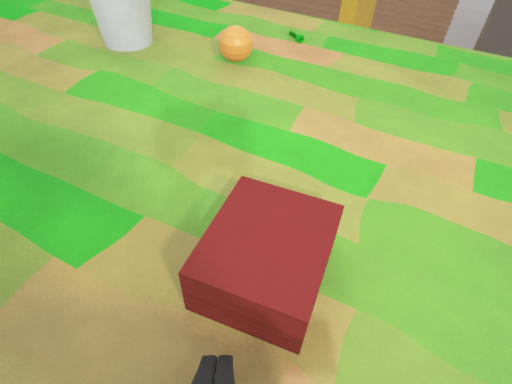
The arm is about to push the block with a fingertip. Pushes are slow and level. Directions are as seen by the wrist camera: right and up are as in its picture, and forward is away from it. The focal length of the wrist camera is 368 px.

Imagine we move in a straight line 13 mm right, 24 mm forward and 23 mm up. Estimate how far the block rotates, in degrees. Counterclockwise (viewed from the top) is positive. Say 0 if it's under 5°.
0
